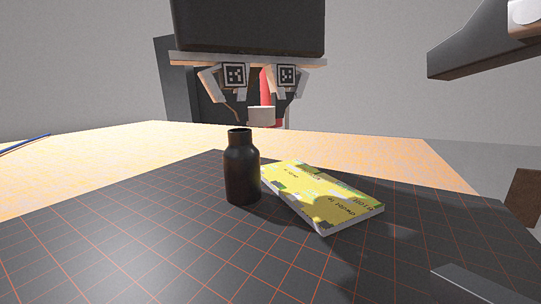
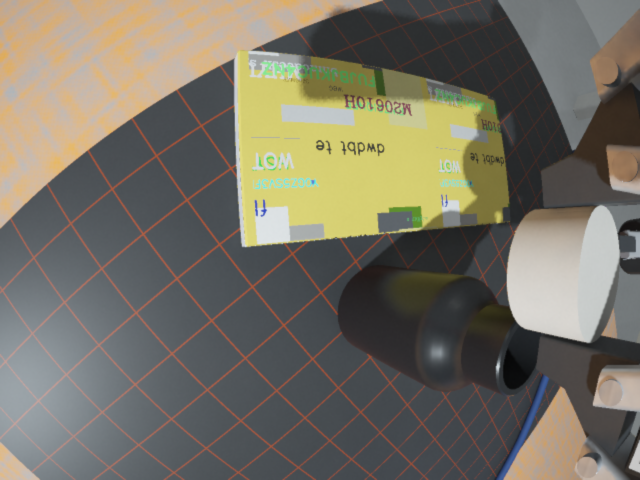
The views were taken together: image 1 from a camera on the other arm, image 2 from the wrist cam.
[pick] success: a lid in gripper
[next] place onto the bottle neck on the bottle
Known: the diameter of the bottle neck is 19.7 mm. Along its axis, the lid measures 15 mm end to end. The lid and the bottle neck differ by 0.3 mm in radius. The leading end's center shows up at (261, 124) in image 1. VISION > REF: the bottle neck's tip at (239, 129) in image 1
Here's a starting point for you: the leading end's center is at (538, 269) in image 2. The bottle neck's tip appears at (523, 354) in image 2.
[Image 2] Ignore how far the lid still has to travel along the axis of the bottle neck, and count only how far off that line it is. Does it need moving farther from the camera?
Yes.

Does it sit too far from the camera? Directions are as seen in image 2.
No.

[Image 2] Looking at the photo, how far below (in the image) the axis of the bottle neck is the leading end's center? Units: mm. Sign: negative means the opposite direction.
-18.0

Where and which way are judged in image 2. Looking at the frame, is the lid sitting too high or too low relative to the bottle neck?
Too high

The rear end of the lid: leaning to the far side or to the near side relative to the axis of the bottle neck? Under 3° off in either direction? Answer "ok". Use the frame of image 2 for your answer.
ok
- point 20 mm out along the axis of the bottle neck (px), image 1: (237, 104)
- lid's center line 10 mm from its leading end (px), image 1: (260, 112)
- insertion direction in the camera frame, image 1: [0.02, 0.95, 0.30]
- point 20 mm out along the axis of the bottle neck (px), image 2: (604, 376)
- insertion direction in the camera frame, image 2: [-0.40, -0.01, 0.92]
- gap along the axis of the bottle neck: 2.5 mm
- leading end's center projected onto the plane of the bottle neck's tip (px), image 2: (528, 268)
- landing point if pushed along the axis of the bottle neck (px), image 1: (261, 127)
